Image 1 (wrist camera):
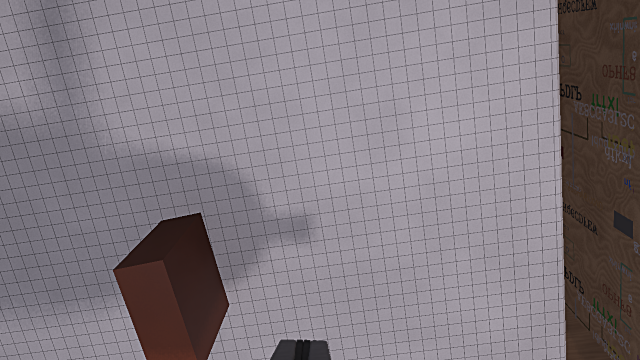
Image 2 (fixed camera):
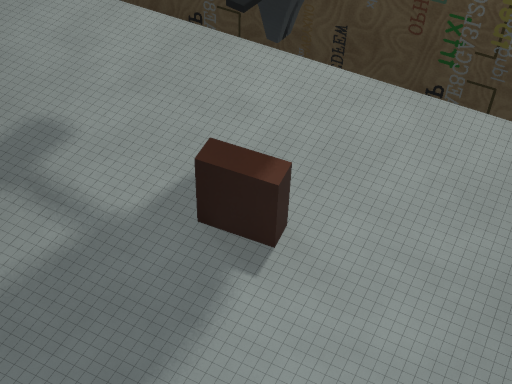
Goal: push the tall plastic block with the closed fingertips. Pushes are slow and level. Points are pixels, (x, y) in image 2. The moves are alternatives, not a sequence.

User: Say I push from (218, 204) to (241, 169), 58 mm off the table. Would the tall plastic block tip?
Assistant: Yes

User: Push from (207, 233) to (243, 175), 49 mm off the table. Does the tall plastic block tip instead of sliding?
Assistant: Yes.
